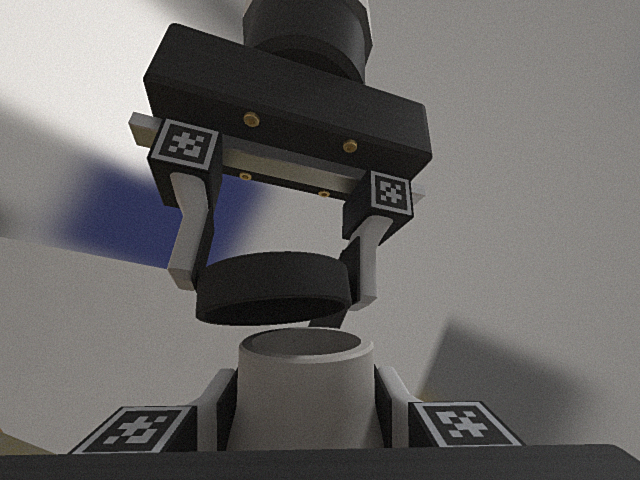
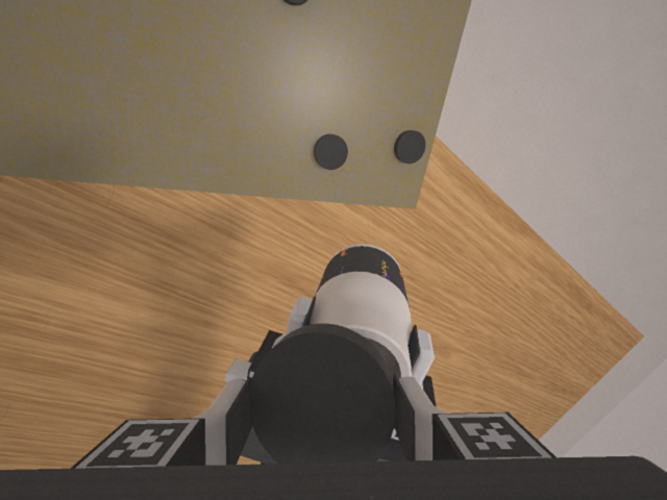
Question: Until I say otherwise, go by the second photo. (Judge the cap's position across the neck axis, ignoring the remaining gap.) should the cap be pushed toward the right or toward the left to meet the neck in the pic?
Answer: toward the right

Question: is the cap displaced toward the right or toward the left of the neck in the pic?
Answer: toward the left

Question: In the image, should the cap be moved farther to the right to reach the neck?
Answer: Yes

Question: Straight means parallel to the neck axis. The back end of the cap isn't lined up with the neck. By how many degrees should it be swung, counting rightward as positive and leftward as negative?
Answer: +3°

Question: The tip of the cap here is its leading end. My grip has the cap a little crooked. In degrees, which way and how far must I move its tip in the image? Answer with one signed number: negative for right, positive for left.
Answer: 3°

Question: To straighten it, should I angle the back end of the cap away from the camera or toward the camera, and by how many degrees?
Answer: Away from the camera, 18 degrees

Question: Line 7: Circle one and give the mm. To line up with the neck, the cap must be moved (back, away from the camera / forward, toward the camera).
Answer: Forward, toward the camera, 1.4 mm
